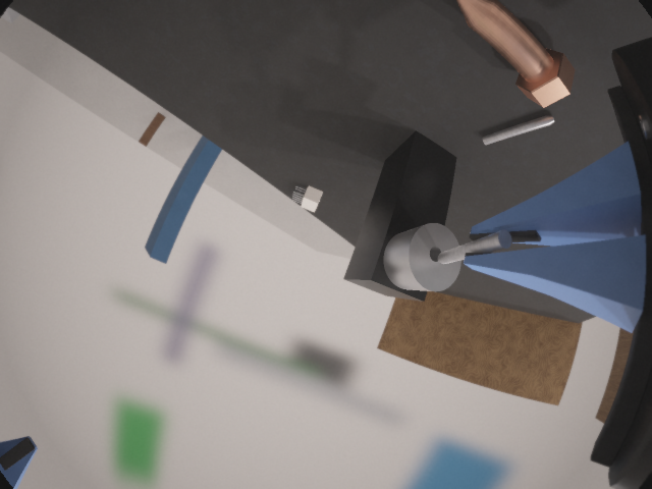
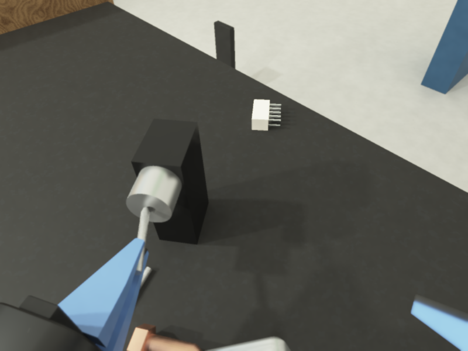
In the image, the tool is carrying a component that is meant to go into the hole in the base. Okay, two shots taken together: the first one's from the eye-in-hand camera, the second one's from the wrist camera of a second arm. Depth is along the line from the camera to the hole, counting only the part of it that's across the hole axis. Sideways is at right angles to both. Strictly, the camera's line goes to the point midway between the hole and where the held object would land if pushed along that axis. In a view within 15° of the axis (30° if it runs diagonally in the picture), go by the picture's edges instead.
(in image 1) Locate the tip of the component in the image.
x=440, y=258

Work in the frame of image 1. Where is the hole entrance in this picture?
x=435, y=254

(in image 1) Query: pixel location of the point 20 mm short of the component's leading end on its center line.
x=461, y=252

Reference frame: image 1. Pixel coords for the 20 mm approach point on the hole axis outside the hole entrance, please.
x=465, y=249

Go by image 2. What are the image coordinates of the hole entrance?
x=151, y=209

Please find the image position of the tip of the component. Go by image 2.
x=145, y=208

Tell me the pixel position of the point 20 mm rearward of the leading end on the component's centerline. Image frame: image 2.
x=142, y=232

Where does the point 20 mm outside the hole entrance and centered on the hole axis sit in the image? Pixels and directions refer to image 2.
x=140, y=234

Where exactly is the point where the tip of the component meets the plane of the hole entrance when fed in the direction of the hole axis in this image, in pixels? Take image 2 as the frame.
x=146, y=208

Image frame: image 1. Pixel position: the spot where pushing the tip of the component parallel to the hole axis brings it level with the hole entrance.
x=440, y=258

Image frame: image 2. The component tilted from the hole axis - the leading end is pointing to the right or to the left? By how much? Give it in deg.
12° left

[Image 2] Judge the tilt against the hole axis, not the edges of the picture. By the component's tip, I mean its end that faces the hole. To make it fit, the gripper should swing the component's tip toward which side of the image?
Right

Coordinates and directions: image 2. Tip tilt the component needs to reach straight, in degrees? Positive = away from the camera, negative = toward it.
-9°

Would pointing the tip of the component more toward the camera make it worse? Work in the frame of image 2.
No

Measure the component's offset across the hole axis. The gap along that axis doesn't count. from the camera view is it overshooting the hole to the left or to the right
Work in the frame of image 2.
to the left

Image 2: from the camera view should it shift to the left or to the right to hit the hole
to the right

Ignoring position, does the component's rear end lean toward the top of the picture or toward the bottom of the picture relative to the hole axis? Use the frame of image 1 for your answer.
Up

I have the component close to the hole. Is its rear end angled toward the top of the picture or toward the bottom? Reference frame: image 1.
Top
